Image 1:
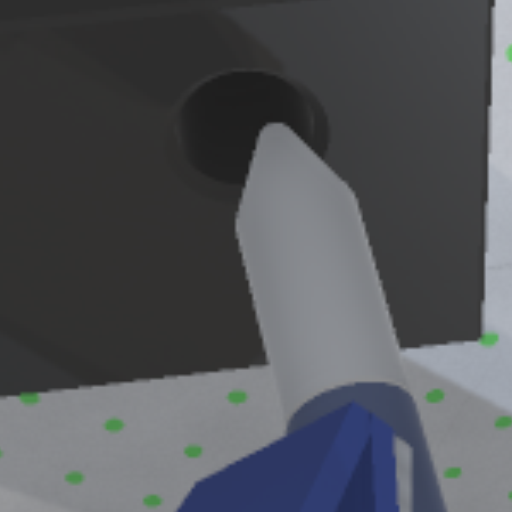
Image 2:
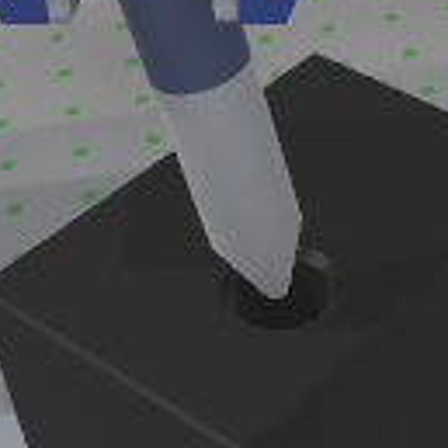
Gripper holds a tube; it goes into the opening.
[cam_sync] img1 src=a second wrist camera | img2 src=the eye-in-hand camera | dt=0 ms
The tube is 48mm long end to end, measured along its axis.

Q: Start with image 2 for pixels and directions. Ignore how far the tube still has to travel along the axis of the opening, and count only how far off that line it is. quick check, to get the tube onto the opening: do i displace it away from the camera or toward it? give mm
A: away from the camera, 2.4 mm

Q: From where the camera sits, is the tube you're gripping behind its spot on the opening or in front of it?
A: In front

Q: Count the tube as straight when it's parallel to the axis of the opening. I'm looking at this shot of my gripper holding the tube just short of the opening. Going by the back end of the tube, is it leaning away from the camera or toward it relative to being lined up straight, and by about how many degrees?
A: Away from the camera, 2.0°

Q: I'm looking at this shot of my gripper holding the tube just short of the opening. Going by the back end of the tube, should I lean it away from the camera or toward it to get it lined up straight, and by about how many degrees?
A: Toward the camera, 2.0°

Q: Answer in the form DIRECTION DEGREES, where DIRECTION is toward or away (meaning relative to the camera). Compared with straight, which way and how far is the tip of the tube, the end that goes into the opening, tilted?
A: toward 2.0

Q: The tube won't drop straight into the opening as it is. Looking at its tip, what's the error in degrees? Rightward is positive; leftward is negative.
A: +9.4°

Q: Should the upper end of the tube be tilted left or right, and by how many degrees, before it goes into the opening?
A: Right, 9.4 degrees
